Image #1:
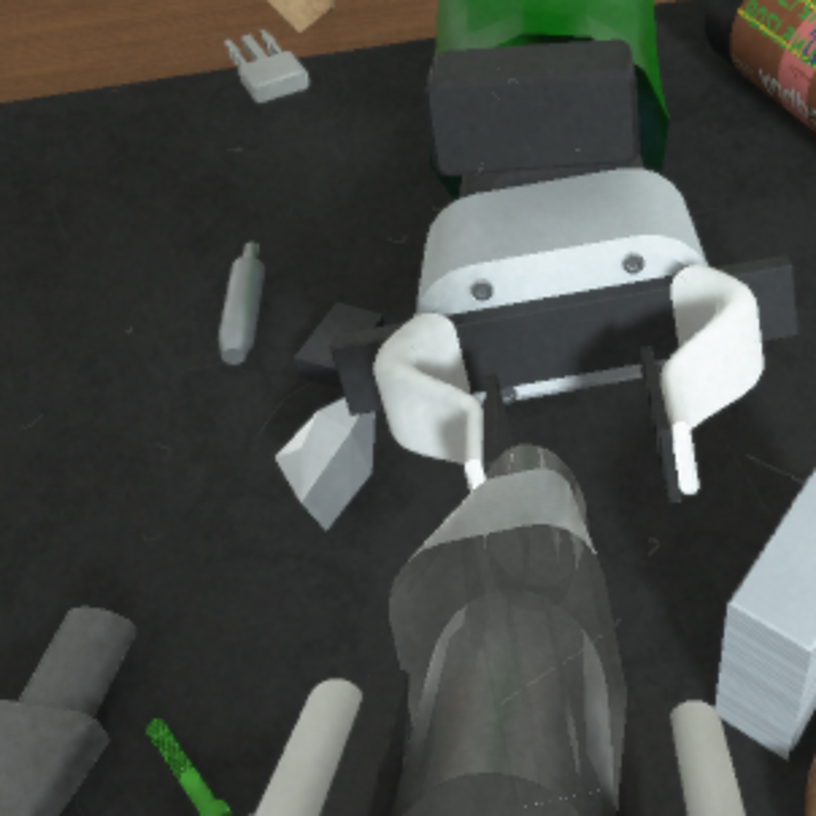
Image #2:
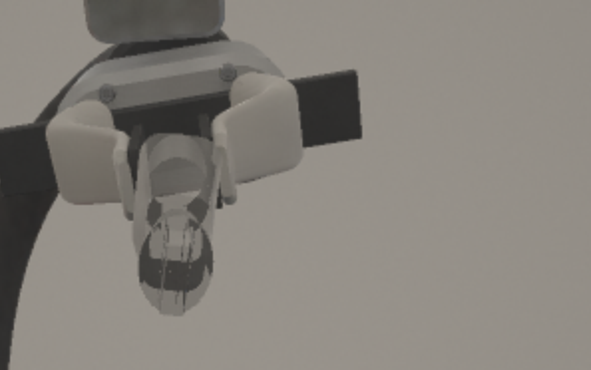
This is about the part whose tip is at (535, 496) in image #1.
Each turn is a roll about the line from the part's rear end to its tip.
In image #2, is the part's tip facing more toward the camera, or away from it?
Toward
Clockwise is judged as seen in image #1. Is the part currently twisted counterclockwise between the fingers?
Yes
